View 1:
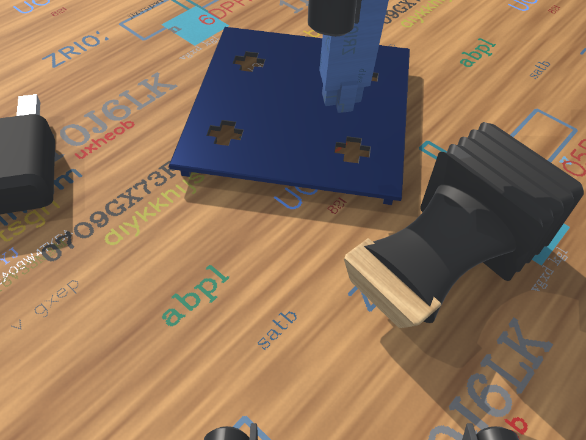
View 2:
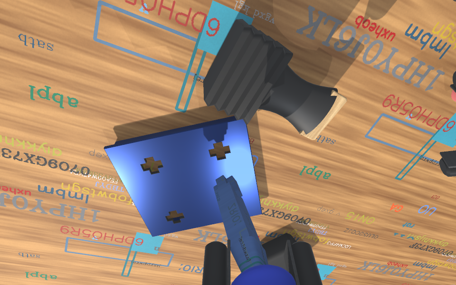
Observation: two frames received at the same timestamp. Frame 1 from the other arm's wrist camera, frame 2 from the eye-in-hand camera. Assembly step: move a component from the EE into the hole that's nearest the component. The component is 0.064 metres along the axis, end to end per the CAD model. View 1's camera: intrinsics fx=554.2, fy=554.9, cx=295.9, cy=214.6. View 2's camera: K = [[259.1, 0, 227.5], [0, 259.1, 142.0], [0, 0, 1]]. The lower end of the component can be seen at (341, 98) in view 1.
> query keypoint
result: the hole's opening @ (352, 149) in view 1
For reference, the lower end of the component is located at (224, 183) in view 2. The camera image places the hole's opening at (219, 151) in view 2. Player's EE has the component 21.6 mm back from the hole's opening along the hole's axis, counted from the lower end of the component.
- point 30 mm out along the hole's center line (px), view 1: (363, 79)
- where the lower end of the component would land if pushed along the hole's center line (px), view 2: (221, 159)
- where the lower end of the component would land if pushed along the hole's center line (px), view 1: (335, 147)
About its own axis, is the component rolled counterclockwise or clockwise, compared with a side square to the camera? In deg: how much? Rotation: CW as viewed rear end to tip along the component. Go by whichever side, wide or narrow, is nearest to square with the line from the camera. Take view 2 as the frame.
counterclockwise, 16°
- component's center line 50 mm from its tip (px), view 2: (255, 270)
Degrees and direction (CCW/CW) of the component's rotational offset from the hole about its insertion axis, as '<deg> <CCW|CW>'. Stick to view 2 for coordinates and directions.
19 CCW
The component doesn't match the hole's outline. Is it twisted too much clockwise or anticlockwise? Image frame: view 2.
anticlockwise
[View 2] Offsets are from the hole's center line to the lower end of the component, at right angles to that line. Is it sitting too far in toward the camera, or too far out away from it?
Too far out away from it
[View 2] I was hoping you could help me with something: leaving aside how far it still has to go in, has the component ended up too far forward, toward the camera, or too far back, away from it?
back
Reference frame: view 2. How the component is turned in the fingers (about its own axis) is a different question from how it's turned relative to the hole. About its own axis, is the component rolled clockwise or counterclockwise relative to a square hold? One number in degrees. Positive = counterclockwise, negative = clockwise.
31
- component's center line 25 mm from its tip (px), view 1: (351, 36)
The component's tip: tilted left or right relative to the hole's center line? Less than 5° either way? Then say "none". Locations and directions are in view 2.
left
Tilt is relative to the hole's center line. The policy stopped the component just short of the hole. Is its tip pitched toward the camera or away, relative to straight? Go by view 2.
Its tip is pitched away from the camera.
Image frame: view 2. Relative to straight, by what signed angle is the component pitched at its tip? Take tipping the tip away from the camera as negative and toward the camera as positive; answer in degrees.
-2°
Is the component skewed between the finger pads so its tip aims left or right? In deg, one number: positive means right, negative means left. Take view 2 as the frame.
-13
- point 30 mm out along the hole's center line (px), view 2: (223, 186)
